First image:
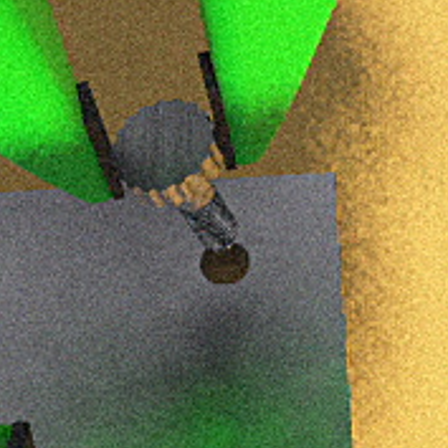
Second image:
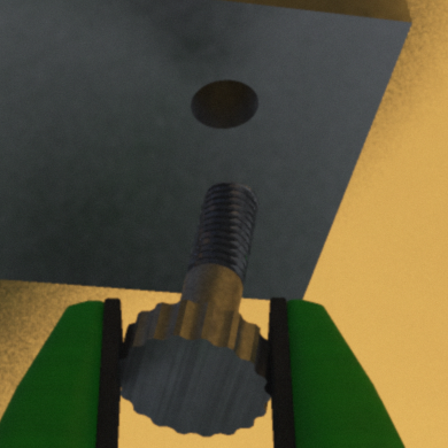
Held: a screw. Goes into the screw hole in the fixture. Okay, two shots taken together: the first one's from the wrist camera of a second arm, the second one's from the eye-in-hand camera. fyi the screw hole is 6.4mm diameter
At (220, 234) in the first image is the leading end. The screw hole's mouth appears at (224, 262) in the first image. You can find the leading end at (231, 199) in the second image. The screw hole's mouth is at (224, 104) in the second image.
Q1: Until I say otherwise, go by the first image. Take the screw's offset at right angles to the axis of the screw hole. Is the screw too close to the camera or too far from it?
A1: Too close
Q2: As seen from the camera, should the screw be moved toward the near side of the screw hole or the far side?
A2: far
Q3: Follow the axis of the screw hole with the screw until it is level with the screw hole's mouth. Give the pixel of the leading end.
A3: (227, 273)
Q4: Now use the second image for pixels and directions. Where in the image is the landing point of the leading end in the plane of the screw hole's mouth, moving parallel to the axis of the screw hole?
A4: (223, 116)
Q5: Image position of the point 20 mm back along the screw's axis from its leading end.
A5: (193, 382)
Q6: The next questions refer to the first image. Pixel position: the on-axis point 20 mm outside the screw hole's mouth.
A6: (211, 181)
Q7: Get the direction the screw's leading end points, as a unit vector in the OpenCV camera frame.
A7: [0.24, 0.53, 0.81]
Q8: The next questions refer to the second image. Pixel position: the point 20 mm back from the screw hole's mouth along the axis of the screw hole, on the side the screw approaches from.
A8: (241, 275)
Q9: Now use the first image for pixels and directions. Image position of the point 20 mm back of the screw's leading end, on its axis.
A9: (163, 147)
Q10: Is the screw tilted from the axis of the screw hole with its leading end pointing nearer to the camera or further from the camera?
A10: Nearer
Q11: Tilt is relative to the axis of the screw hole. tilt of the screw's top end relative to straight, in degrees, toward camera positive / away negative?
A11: -3°
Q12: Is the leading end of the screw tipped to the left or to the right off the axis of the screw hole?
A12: Right
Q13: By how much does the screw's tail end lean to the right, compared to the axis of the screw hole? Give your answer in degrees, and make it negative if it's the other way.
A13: -13
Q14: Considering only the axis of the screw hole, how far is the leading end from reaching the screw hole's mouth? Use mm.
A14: 10.4 mm
